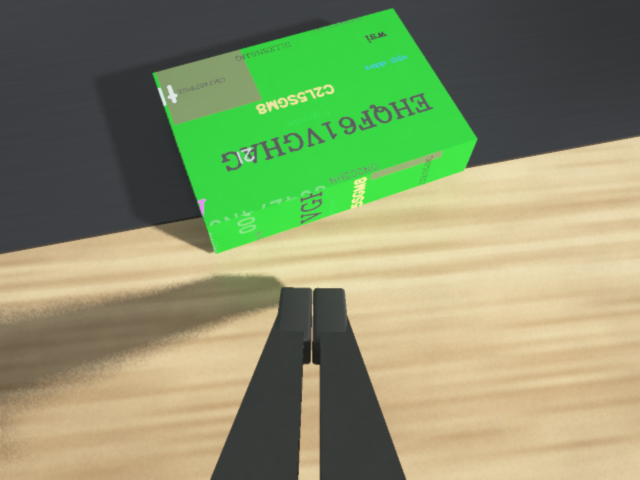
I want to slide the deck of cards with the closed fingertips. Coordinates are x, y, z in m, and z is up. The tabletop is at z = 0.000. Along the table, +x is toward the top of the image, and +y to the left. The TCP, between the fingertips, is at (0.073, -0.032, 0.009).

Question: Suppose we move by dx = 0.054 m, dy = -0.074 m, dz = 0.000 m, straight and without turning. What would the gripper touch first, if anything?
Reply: Nothing
